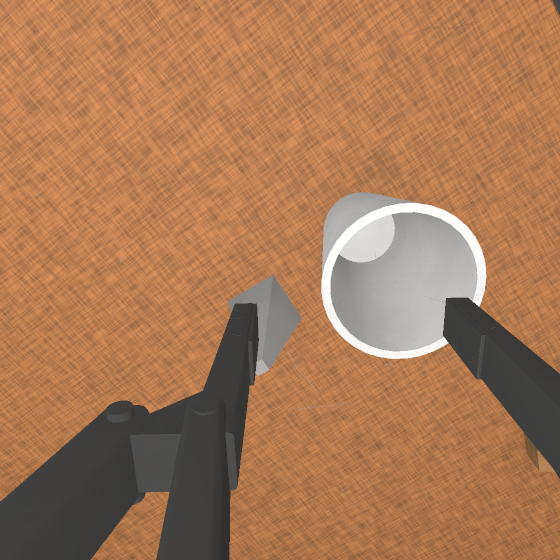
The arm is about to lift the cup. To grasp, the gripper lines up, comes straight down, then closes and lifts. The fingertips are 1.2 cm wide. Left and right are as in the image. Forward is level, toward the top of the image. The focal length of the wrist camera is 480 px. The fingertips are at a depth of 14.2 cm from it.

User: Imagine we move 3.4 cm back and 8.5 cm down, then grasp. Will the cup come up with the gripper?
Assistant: No

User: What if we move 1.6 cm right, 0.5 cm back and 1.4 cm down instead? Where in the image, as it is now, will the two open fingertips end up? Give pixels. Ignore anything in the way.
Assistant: (308, 319) and (477, 314)

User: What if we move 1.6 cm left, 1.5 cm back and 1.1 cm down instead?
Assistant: (210, 350) and (378, 346)

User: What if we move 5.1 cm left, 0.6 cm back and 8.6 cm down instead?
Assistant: (158, 262) and (274, 259)

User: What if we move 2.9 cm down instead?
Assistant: (260, 289) and (415, 285)

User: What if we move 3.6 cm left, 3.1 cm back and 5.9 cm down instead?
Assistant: (182, 334) and (309, 331)

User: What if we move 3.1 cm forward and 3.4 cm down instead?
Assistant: (261, 201) and (421, 196)

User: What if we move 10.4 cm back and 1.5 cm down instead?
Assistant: (263, 551) and (403, 548)
